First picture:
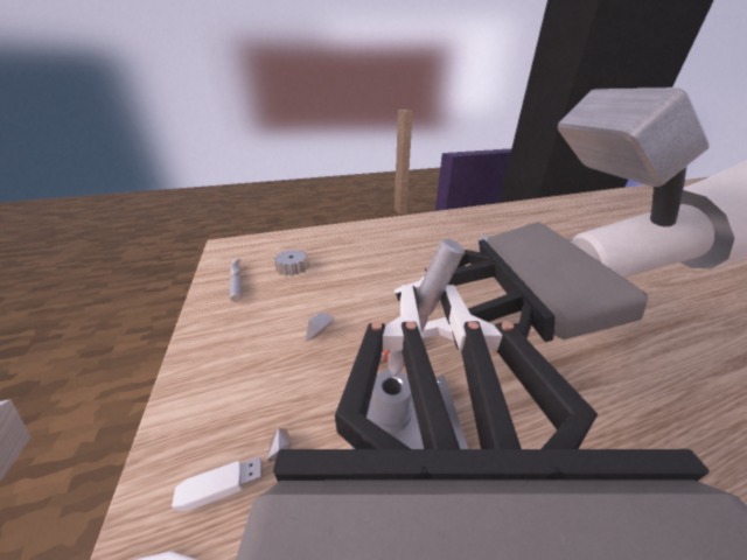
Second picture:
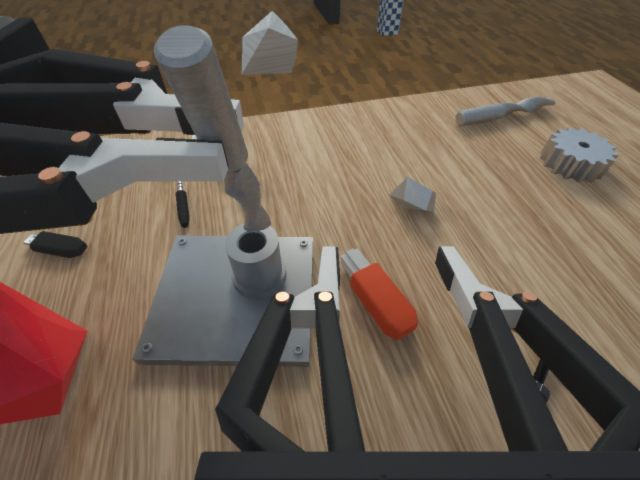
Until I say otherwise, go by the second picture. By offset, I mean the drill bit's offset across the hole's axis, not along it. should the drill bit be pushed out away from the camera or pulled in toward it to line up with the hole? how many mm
pushed out away from the camera, 2 mm
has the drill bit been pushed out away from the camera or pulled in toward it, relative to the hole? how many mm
pulled in toward the camera, 2 mm
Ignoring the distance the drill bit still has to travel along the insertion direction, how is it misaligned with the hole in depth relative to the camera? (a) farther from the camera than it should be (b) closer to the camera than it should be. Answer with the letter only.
b
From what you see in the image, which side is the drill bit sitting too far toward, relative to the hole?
The right
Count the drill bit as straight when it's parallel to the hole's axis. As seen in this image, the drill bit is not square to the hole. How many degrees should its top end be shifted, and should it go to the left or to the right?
5.5 degrees, to the right
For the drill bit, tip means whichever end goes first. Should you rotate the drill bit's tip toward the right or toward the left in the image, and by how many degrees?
Toward the left, 5.5°
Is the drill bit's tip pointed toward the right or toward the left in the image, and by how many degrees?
Toward the right, 5.5°
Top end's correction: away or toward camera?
away
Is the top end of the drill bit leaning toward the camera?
Yes
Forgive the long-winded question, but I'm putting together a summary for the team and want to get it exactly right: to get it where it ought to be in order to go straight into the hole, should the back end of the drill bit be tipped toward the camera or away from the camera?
Away
